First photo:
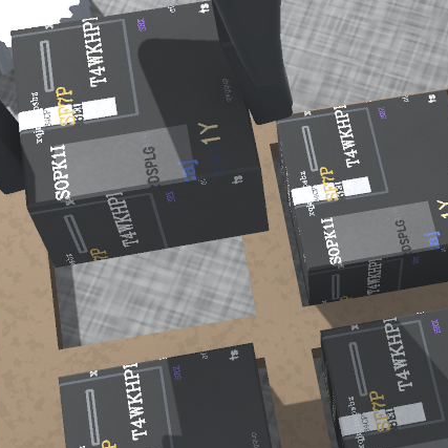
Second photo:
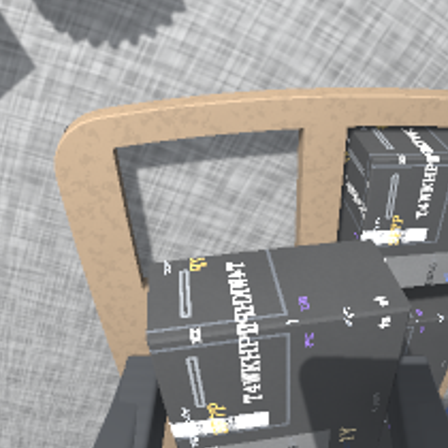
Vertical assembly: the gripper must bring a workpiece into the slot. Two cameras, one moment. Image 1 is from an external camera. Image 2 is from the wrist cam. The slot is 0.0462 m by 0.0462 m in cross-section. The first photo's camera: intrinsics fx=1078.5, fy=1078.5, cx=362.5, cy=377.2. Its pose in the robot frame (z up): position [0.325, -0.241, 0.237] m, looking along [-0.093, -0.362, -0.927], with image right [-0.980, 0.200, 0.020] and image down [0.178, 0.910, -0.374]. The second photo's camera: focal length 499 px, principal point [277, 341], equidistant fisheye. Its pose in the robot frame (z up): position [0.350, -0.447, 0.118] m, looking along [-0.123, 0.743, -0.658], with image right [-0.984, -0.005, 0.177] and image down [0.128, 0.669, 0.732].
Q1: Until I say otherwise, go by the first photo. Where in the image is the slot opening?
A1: [145, 246]

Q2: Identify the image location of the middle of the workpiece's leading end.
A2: [150, 164]

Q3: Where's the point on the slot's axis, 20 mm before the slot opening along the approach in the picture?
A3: [130, 202]

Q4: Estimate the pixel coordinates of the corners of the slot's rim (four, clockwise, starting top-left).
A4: [39, 180], [226, 150], [256, 315], [58, 349]

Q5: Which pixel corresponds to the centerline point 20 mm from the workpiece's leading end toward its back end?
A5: [132, 100]

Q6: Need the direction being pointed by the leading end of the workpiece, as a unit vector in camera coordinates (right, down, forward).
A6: [-0.01, 0.43, 0.90]

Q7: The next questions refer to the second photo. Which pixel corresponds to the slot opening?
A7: [215, 215]

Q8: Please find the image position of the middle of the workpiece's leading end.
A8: [265, 331]

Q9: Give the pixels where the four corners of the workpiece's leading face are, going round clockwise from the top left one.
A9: [152, 264], [368, 239], [350, 381], [183, 405]

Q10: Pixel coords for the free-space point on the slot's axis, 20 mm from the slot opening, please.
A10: [222, 261]

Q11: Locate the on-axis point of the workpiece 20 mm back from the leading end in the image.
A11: [283, 404]

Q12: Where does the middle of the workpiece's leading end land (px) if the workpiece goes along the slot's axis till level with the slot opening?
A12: [242, 225]

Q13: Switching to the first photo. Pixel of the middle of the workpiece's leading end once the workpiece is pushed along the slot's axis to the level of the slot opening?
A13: [177, 257]

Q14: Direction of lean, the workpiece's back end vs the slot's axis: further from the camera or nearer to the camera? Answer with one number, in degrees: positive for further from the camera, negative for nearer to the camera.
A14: 3.7

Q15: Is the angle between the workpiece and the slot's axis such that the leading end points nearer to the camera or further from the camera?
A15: Nearer

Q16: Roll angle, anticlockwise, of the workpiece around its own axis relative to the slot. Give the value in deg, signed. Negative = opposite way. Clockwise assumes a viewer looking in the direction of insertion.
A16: 0.3

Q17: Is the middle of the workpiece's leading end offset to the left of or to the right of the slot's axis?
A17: Right

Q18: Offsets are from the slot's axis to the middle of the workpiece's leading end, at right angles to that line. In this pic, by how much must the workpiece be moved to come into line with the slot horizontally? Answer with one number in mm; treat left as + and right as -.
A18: +6 mm

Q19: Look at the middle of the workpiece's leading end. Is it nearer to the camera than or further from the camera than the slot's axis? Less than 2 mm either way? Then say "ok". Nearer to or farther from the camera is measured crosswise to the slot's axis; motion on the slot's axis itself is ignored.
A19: Nearer

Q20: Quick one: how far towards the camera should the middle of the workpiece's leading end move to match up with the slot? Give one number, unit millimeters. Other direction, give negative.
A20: -5

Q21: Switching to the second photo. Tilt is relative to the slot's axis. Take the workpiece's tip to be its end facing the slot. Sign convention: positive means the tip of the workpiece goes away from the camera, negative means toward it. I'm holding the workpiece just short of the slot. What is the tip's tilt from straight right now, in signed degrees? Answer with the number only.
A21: 3.7

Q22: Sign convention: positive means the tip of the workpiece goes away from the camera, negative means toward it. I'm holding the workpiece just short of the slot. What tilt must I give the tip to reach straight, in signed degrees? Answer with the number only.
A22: -3.7
